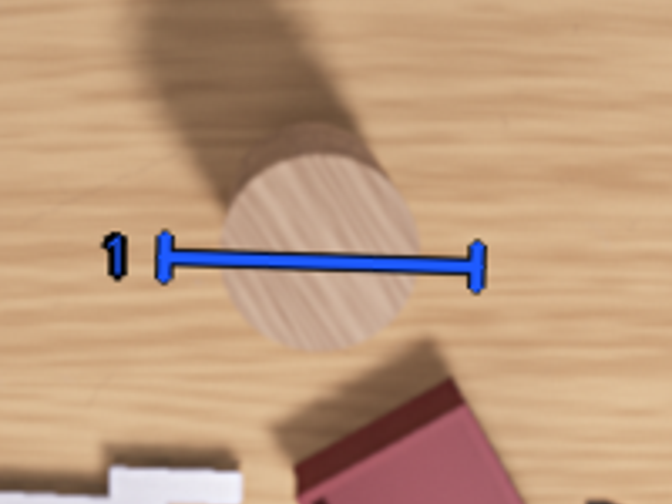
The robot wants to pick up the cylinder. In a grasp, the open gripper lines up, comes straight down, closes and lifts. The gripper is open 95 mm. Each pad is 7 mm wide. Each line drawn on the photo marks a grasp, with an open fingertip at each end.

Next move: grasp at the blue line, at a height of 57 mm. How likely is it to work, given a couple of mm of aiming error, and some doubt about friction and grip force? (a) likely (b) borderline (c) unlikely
a
